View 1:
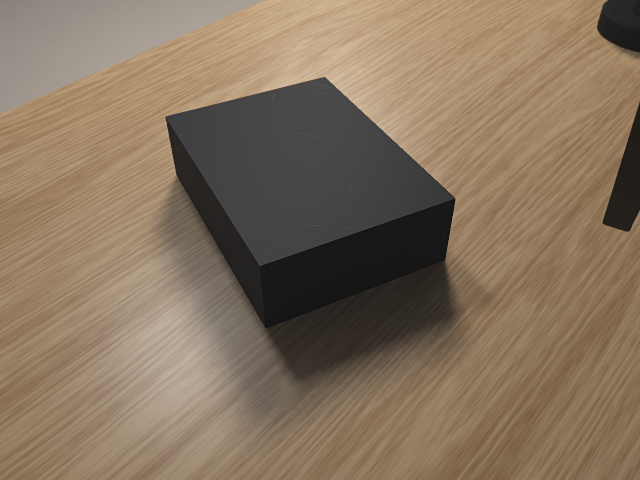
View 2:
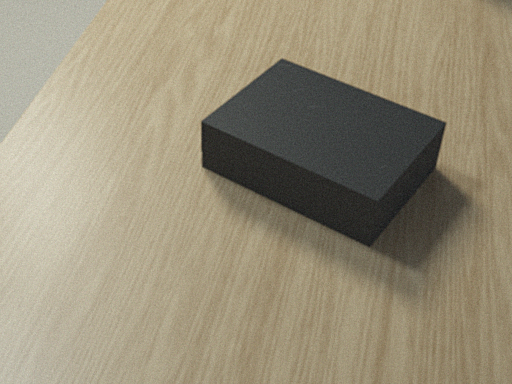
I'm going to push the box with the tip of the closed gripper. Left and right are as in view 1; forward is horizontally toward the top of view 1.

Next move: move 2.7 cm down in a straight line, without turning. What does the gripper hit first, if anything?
Nothing
